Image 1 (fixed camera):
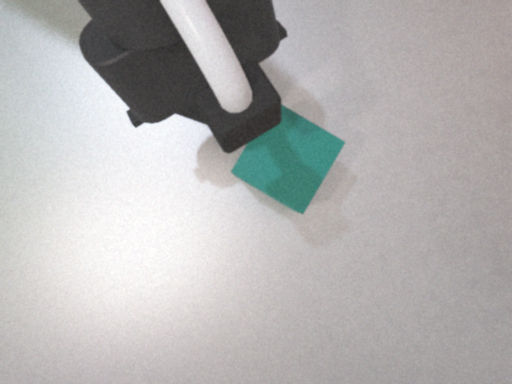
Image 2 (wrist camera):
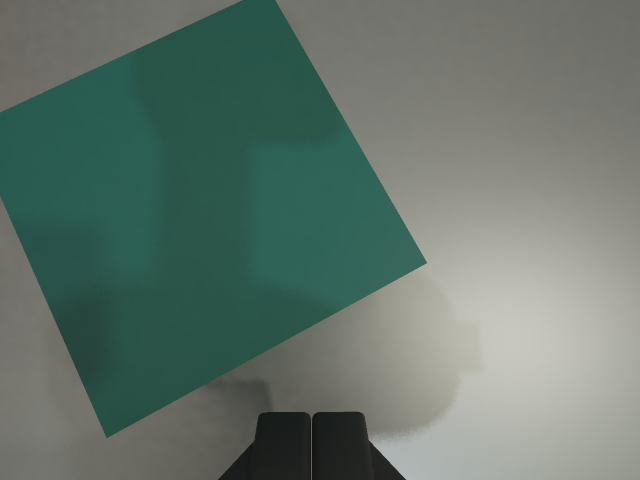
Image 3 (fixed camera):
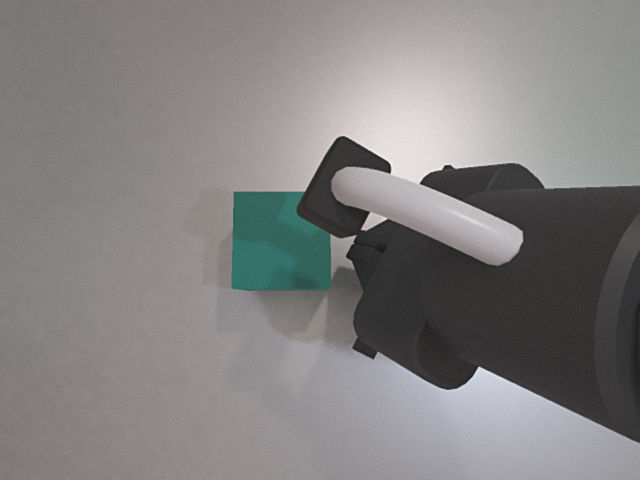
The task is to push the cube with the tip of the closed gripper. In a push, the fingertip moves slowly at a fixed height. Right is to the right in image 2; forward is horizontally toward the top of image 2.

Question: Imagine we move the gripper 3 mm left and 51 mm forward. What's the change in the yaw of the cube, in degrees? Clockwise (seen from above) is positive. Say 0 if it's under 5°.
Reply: -23

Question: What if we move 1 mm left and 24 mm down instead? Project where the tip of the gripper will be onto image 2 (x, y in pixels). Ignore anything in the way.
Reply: (306, 424)

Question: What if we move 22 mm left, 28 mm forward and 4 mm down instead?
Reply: (208, 309)

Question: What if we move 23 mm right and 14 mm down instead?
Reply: (411, 433)
